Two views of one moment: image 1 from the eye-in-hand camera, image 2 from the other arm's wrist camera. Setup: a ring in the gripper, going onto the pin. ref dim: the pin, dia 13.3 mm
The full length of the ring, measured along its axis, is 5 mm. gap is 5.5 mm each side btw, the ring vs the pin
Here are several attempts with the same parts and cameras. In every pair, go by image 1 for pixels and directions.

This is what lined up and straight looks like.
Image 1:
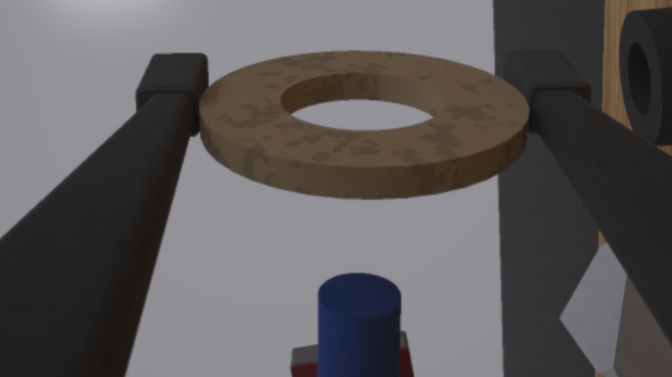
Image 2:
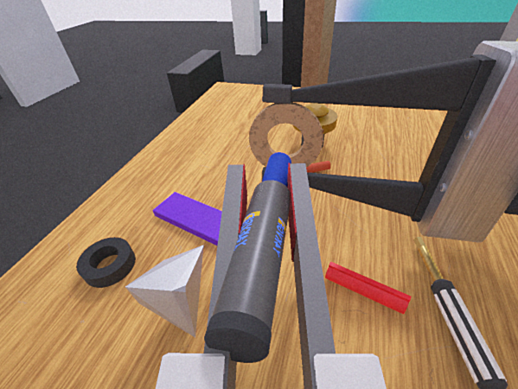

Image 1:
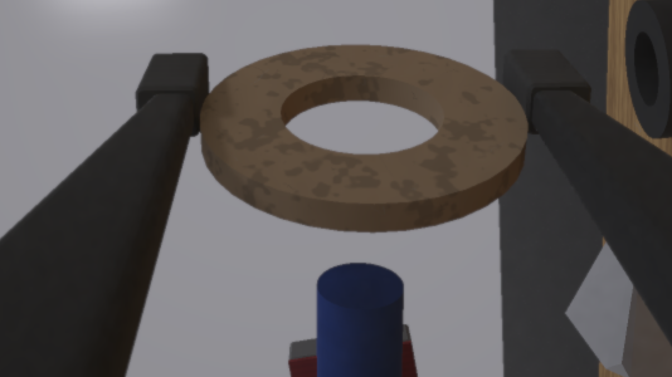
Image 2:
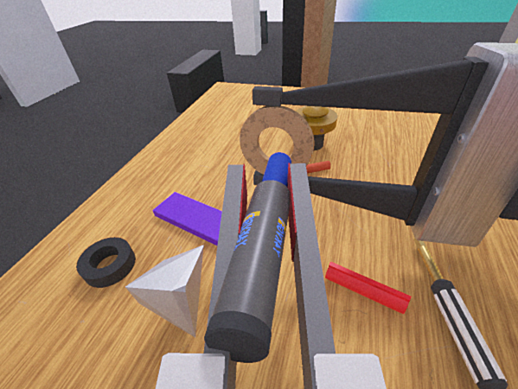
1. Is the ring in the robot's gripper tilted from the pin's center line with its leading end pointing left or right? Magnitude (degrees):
1° left
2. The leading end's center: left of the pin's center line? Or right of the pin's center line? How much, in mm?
0 mm
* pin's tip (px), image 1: (360, 284)
